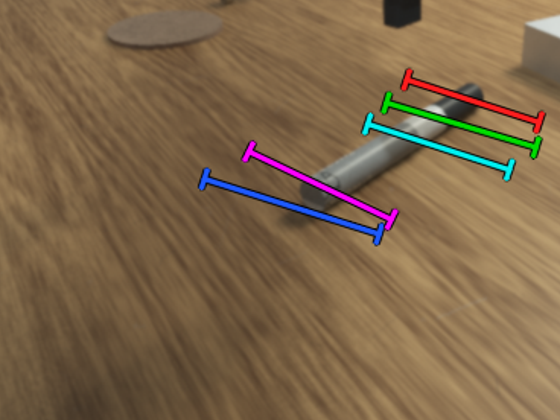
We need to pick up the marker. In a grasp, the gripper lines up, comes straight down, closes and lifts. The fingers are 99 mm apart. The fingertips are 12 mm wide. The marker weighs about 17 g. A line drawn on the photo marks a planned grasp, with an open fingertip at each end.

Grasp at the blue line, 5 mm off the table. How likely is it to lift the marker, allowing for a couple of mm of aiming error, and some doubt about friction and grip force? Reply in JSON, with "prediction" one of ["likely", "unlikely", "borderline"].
{"prediction": "unlikely"}
